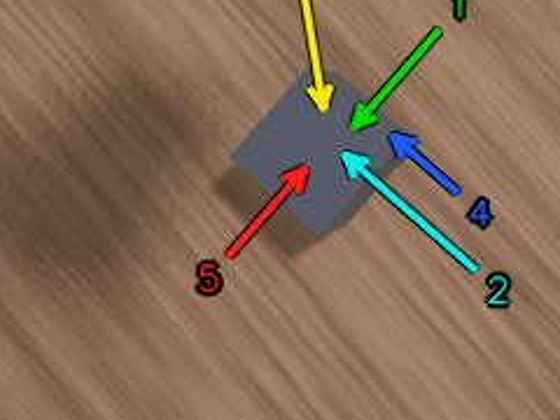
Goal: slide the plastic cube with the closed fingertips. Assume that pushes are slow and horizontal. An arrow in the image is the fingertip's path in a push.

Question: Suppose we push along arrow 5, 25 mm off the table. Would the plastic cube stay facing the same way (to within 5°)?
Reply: Yes
